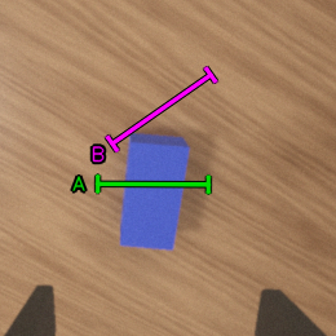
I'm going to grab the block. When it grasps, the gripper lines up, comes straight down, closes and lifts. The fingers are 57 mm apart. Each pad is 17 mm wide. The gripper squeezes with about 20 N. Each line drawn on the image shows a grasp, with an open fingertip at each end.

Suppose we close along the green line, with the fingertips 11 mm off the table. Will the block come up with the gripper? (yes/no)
yes
